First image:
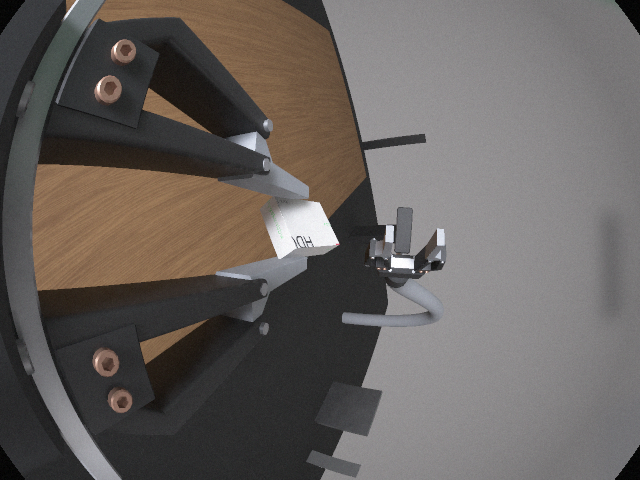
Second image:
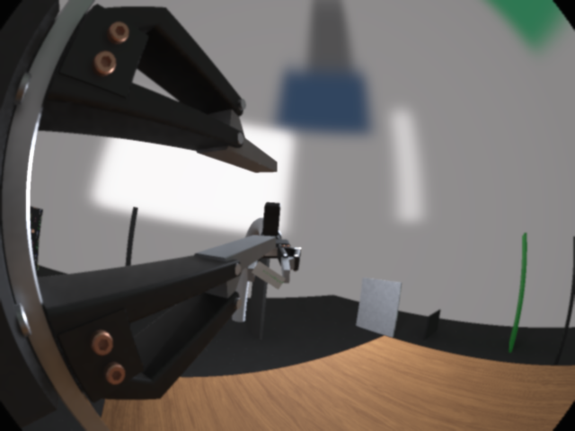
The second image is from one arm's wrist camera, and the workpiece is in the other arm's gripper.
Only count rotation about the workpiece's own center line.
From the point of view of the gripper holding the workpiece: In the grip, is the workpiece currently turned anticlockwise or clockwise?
Anticlockwise
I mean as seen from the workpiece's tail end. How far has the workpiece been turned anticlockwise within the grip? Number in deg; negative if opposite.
31
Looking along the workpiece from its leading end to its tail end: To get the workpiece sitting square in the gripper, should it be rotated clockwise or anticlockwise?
Anticlockwise
